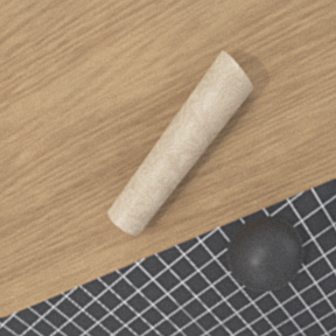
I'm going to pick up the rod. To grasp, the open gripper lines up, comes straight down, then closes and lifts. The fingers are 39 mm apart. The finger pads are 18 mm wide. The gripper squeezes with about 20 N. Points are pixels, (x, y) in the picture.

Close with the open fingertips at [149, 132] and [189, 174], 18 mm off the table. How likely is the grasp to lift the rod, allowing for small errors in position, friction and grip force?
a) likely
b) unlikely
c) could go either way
c
